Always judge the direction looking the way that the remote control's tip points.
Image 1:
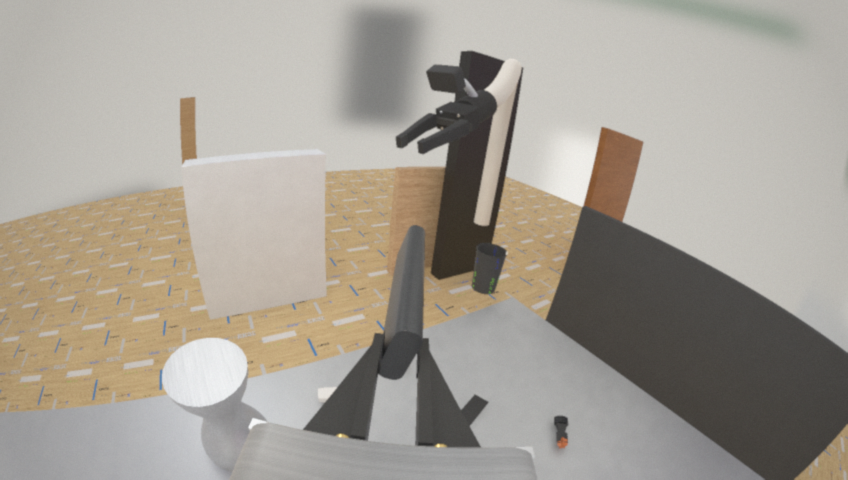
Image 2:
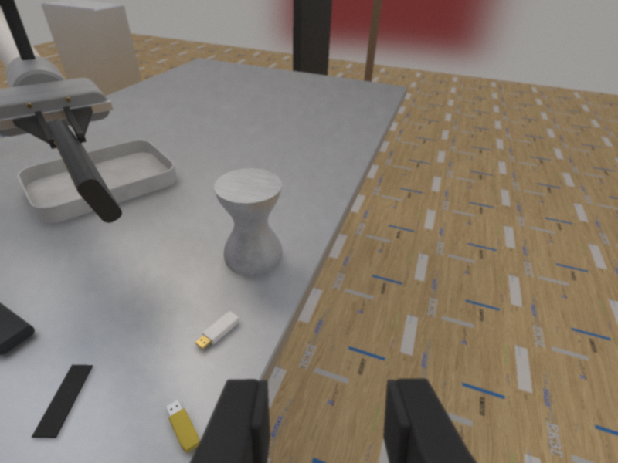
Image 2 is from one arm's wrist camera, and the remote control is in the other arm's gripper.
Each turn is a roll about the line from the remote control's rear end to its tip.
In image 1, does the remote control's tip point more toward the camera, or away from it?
away
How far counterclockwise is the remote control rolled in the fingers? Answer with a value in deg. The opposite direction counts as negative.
-17
